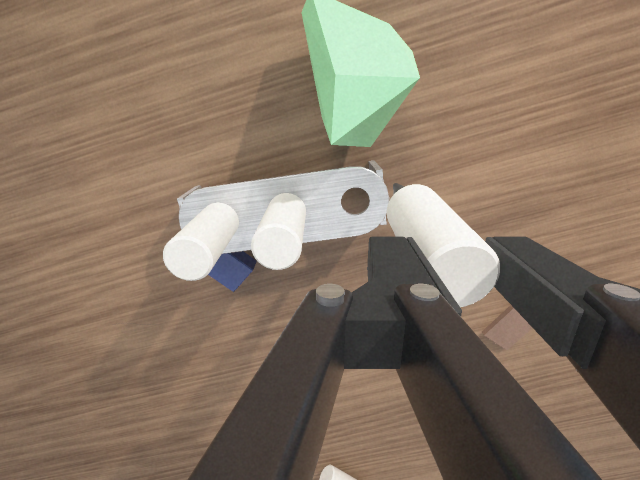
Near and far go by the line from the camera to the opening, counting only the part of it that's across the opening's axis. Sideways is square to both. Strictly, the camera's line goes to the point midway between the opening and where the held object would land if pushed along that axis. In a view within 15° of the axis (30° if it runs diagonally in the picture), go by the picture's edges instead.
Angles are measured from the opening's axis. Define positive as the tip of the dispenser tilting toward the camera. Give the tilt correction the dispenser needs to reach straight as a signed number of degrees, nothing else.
-3

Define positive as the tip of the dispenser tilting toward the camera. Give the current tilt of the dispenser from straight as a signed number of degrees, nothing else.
3

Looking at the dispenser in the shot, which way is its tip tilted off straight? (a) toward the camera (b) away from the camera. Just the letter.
a

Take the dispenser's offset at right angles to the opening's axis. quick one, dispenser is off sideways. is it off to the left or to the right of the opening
to the right

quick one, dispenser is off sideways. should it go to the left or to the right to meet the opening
to the left

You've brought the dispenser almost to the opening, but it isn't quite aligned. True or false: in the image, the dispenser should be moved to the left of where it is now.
True

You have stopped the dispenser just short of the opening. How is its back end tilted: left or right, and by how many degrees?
Left, 2°

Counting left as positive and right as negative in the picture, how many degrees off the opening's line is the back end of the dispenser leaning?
2°

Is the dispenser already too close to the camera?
Yes

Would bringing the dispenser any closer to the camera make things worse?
Yes

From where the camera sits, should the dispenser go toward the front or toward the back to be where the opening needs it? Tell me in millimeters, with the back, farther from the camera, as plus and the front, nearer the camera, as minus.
+1.3 mm
